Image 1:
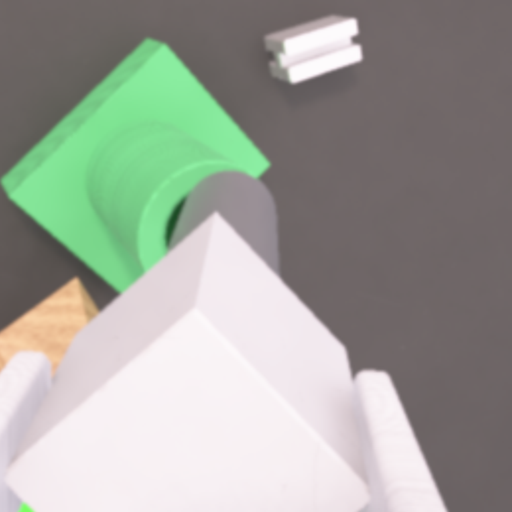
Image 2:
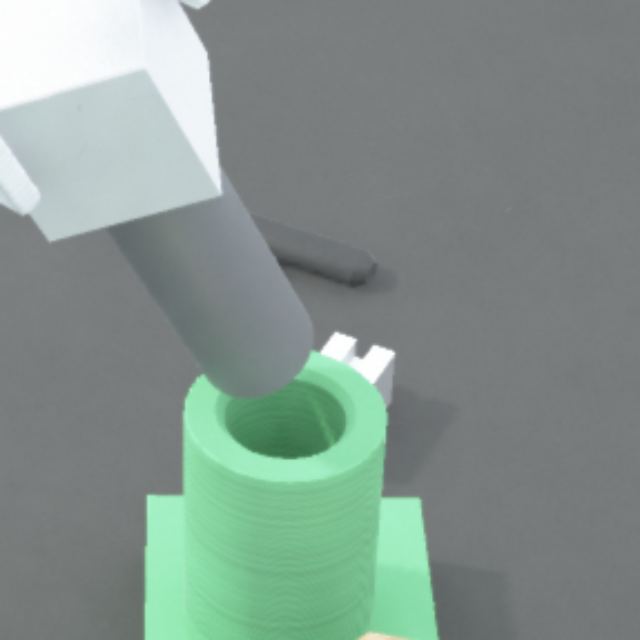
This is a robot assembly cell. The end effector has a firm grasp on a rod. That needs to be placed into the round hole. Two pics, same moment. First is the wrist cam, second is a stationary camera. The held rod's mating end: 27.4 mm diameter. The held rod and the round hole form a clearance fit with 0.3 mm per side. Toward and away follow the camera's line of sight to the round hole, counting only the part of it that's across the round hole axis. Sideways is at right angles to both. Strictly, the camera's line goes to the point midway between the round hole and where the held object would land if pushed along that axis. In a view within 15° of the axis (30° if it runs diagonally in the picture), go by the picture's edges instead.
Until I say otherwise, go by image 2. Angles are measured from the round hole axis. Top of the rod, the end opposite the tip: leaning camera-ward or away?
Camera-ward

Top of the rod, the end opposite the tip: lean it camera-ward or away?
Away

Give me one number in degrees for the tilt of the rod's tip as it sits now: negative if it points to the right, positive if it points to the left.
-19°

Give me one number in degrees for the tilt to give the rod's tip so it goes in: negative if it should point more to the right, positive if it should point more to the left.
+19°

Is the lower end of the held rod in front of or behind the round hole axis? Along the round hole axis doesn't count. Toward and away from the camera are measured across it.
behind
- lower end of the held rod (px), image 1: (229, 215)
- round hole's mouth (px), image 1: (208, 232)
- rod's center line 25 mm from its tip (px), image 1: (225, 243)
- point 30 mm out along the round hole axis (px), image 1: (251, 268)
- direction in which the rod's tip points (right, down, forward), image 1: [0.01, -0.17, 0.99]
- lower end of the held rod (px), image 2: (256, 344)
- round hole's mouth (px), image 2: (285, 411)
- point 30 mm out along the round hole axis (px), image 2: (289, 307)
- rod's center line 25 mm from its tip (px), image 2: (220, 288)
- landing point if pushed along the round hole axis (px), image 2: (254, 389)
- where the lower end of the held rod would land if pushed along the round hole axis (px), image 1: (212, 201)

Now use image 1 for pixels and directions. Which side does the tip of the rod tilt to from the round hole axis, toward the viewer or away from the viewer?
away
